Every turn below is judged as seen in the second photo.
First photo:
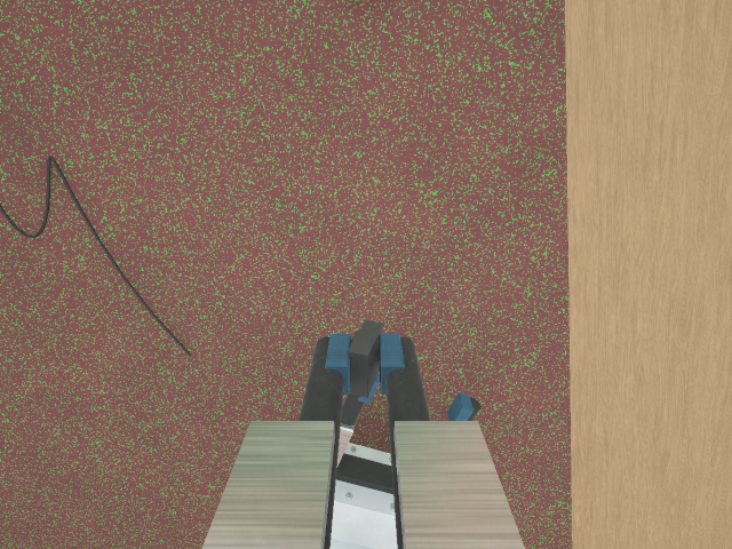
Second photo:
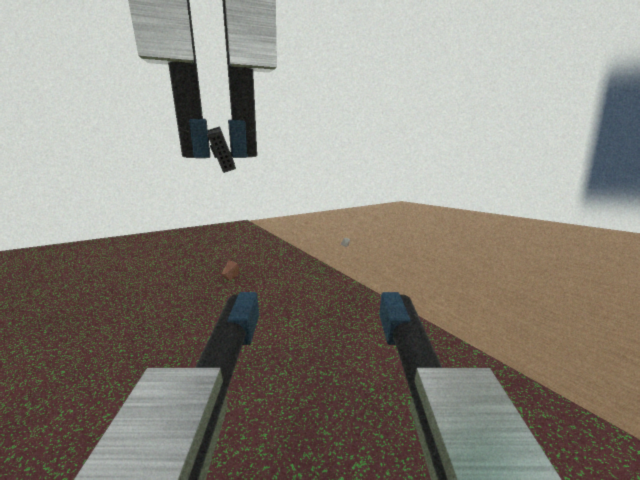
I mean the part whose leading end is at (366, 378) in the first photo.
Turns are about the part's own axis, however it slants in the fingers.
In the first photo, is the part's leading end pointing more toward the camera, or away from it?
away

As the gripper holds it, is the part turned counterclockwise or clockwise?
counterclockwise
